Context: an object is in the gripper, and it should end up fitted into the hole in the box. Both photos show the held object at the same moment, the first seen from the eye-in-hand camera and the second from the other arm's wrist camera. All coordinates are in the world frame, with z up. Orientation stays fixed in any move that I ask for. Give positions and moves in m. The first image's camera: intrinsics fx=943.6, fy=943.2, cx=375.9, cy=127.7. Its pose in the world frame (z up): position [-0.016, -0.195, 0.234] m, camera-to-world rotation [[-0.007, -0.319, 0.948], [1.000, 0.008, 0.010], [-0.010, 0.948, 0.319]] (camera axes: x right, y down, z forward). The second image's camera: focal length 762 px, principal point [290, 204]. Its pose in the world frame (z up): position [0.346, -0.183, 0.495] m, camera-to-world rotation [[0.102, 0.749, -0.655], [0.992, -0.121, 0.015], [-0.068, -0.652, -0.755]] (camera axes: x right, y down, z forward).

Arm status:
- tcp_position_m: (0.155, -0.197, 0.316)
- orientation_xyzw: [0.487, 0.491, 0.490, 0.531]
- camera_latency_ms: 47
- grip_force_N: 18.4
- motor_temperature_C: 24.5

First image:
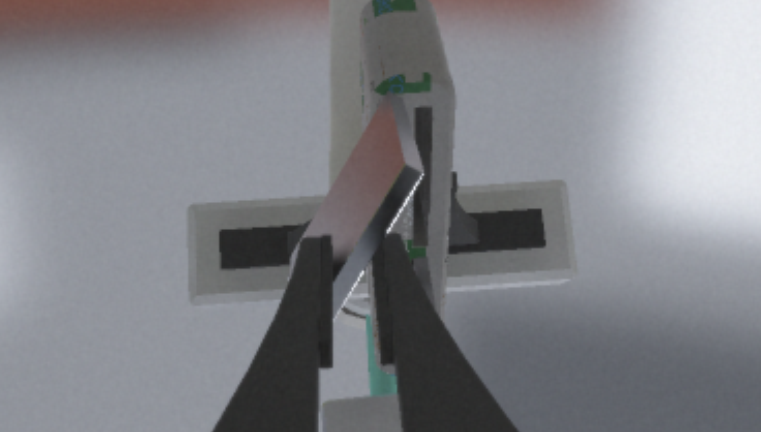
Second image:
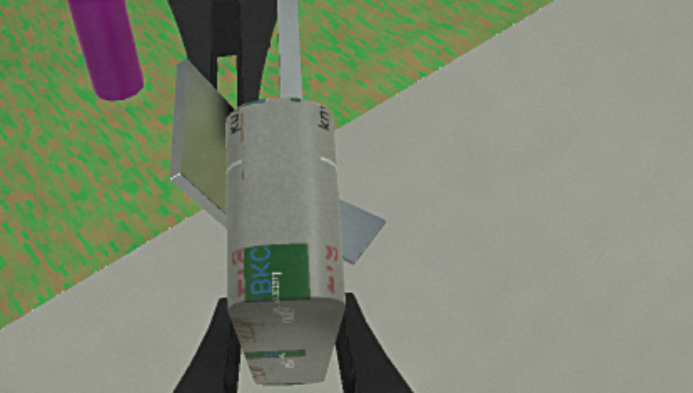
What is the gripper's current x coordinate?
0.155 m
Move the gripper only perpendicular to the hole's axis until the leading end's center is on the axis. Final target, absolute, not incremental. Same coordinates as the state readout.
(0.160, -0.177, 0.324)
